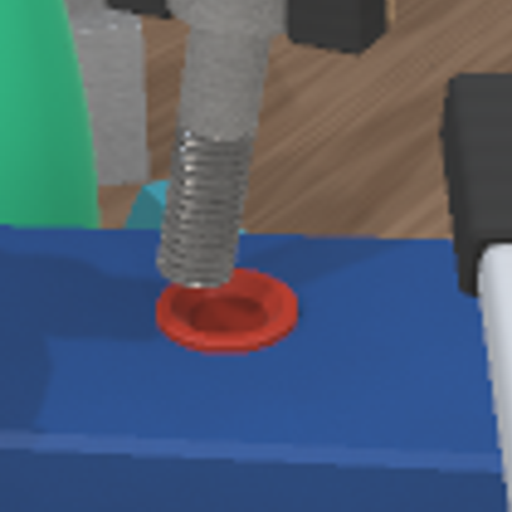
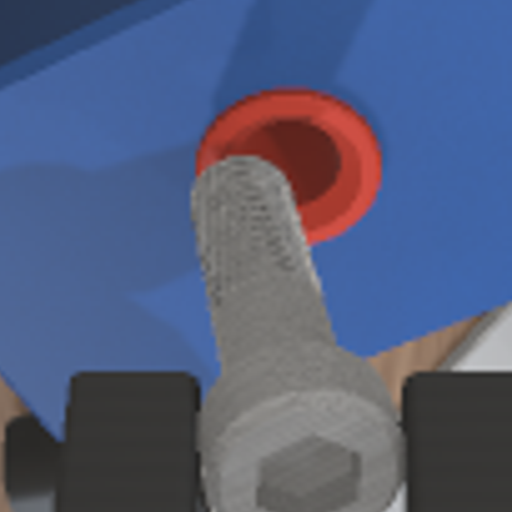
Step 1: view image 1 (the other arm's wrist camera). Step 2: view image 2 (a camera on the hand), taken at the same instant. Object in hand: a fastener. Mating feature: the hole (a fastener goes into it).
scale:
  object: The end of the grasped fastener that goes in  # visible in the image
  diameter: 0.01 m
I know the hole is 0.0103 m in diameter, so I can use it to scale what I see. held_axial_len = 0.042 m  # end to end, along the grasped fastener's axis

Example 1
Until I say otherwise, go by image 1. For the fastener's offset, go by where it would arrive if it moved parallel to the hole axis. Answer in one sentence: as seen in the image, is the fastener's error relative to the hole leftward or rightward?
Its error is leftward.
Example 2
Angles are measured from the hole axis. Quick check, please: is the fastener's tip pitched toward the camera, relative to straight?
Yes
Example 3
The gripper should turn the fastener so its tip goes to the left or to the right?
So the tip goes to the right.
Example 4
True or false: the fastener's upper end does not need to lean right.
true
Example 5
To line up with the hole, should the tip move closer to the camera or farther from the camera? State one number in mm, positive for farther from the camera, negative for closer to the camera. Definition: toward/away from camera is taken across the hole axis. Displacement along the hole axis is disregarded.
-3
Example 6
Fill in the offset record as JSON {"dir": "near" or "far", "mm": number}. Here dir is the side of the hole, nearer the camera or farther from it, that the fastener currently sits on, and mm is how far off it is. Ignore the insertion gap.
{"dir": "far", "mm": 3}
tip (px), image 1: (194, 270)
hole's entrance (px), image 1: (227, 303)
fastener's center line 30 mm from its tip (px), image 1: (227, 50)
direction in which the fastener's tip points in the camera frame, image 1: [-0.13, 0.90, 0.42]
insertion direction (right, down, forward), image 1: [0.02, 0.89, 0.46]
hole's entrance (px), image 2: (289, 176)
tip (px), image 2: (240, 199)
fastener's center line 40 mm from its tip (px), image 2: (305, 464)
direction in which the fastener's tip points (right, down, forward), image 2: [-0.15, -0.62, 0.77]
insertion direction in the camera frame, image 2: [-0.04, -0.71, 0.70]
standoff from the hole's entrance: 3 mm
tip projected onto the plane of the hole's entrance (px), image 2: (240, 177)
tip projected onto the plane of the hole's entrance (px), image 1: (195, 293)
